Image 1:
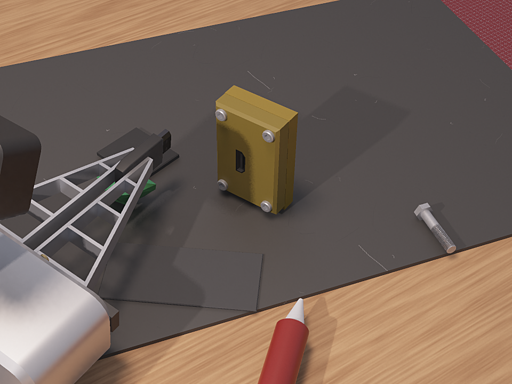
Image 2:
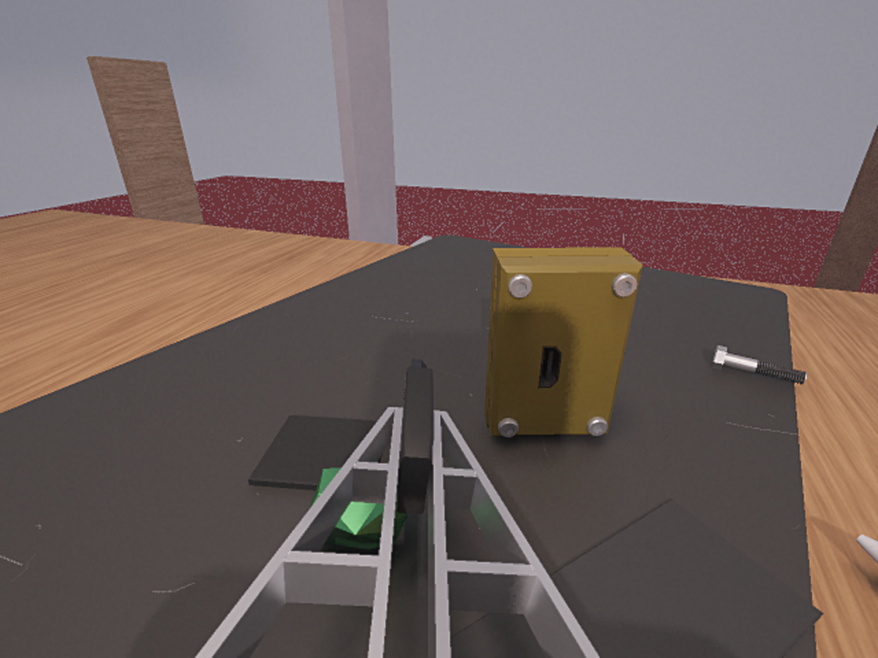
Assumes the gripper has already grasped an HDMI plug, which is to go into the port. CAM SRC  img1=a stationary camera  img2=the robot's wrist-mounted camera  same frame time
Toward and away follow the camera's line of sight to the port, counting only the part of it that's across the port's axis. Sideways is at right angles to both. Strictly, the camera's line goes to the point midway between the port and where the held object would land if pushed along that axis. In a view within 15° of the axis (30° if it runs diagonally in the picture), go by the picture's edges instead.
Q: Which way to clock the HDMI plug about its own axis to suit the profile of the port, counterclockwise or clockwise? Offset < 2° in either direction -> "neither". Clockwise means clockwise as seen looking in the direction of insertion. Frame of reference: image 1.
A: Counterclockwise
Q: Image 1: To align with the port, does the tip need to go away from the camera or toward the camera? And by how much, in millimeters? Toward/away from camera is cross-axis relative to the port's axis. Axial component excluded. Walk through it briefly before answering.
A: Image 1: tip at (168, 139), port at (240, 162)
Image 2: tip at (417, 378), port at (550, 367)
Let g be the gap along the axis, d the offset away from image 1's camera, and s the offset downward in image 1
s ≈ -36.8 mm
In image 1 it looks 21.1 mm out along the axis: 0.79 g + 0.61 d + 0.03 s = 21.1
In image 2 it looks -36.7 mm across the axis (right is positive): -0.88 d + 0.47 s = -36.7
Solving: g = 11.1 mm, d = 22.1 mm
Final answer: Toward, 22.1 mm
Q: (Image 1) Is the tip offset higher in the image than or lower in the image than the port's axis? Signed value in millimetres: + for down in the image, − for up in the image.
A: -36.8
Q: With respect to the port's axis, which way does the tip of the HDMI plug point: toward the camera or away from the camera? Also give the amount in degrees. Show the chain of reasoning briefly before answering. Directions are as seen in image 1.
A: Tip at (168, 139)
20 mm back along its center line: (145, 158)
If it were straight, that would be at (145, 158)
The difference has a component of 0.0 px away from the camera
At about 0.98 px/mm, that's 0.0 / 0.98 = 0.0 mm
Its tail end leans asin(0.0 / 20) = 0° that way
Final answer: 0°
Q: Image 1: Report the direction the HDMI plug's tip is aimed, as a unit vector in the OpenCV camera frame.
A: [0.57, -0.57, 0.60]
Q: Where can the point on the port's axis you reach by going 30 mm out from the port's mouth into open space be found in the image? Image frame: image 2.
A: (577, 426)
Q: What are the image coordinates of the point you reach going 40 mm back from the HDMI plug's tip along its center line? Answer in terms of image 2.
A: (413, 478)
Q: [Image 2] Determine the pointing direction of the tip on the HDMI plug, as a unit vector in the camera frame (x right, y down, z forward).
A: [-0.02, -0.45, 0.89]
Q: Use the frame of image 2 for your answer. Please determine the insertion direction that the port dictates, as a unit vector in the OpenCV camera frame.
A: [-0.02, -0.45, 0.89]
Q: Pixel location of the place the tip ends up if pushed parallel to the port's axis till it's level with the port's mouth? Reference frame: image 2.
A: (418, 360)
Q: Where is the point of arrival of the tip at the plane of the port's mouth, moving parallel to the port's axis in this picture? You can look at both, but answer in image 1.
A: (180, 129)
